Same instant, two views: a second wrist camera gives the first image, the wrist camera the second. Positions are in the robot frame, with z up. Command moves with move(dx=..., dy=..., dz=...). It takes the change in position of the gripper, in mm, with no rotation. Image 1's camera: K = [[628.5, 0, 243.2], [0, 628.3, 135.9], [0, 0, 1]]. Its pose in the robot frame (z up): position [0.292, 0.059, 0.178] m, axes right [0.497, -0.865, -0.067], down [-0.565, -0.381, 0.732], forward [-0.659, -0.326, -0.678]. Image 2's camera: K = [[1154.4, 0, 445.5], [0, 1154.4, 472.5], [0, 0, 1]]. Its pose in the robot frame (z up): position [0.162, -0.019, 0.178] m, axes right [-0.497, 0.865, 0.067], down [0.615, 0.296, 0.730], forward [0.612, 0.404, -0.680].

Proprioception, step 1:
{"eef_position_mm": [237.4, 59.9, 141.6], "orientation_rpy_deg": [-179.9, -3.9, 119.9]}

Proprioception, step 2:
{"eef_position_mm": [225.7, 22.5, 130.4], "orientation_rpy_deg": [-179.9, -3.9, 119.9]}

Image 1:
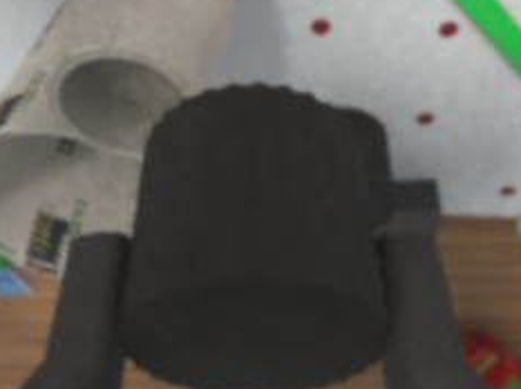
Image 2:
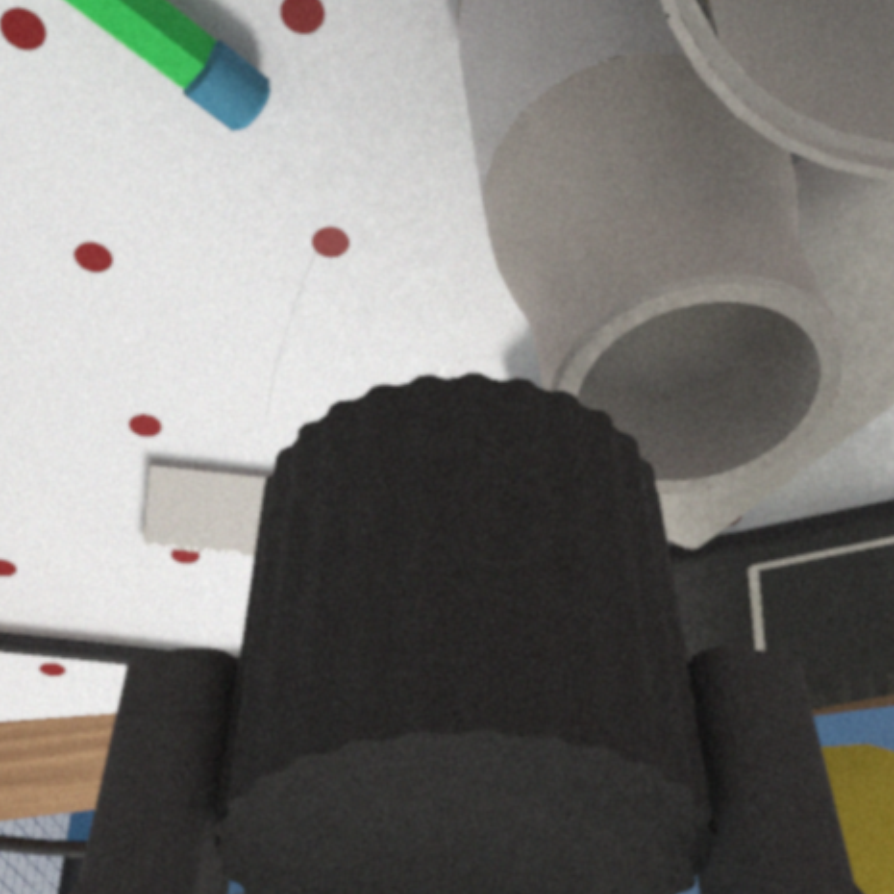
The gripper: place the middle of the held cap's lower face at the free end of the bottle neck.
move(dx=-12.8, dy=19.3, dz=-12.1)

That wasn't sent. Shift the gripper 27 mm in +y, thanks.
move(dx=0.0, dy=27.0, dz=0.0)

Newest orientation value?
[-179.9, -3.9, 119.9]
